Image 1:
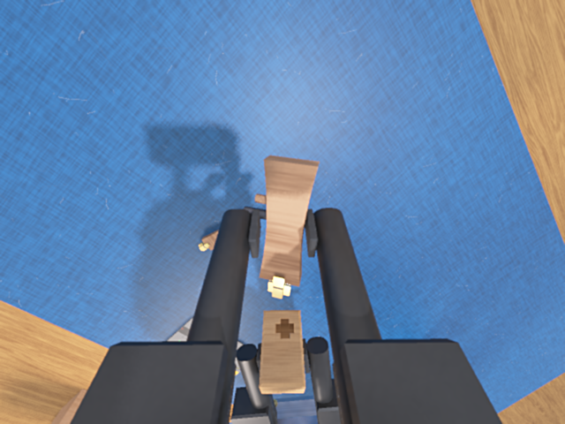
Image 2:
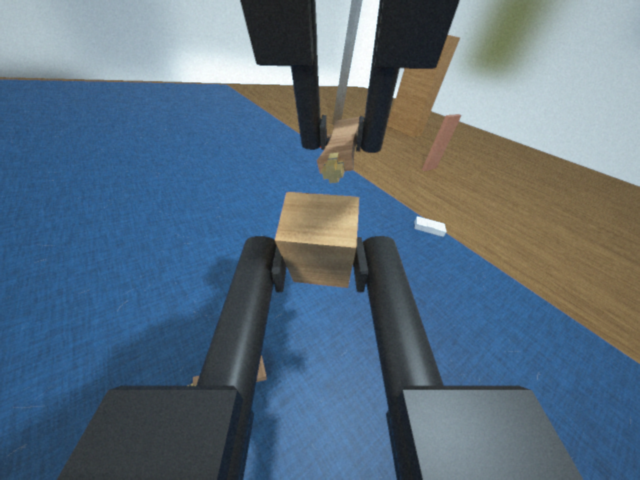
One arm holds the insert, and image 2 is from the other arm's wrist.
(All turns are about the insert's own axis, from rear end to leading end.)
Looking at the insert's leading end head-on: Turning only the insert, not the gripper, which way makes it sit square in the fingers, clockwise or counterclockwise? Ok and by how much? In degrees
13 degrees clockwise
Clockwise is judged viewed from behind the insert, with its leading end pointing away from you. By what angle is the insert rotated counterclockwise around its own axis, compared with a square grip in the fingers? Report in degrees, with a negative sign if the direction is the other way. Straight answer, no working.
-13
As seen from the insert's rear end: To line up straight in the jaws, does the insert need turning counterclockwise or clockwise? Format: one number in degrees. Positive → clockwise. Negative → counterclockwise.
-13
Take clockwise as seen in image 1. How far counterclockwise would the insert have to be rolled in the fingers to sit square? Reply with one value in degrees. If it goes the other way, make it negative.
13
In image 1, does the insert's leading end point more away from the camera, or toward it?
Away
